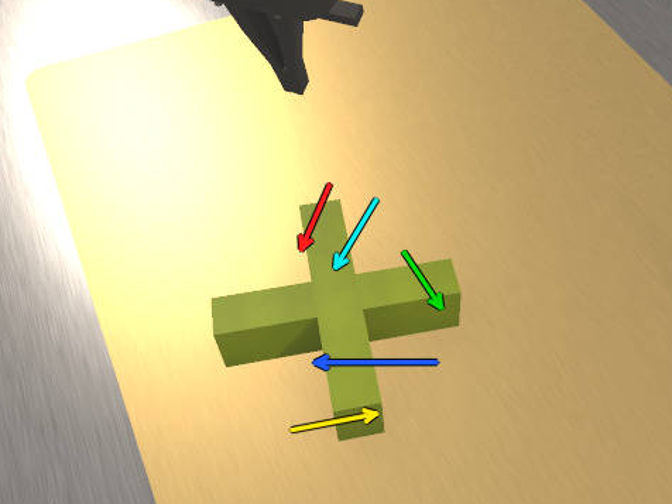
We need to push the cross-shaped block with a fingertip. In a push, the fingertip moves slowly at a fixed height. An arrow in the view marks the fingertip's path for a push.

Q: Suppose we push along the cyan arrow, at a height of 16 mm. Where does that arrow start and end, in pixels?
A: From (376, 200) to (335, 267)

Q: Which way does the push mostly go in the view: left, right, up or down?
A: down

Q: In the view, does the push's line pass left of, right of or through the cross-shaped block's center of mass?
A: Left of it

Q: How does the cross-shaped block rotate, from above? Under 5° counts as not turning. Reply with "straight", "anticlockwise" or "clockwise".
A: anticlockwise
